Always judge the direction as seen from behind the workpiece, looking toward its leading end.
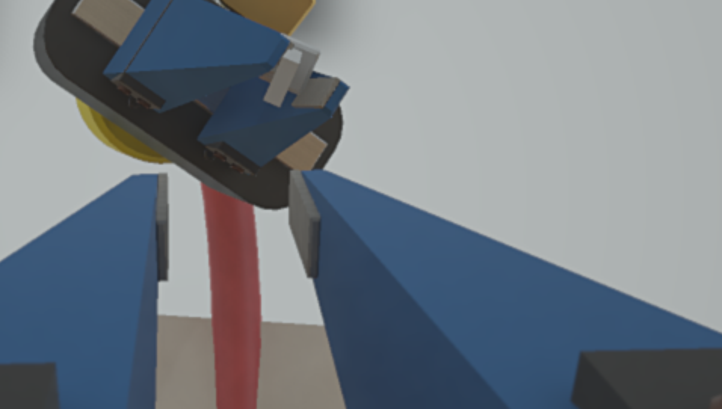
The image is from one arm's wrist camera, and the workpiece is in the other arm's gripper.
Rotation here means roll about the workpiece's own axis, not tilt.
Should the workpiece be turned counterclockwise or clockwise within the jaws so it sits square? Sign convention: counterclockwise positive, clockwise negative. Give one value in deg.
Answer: 14

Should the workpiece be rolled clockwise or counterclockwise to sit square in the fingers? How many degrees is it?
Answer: counterclockwise, 14°
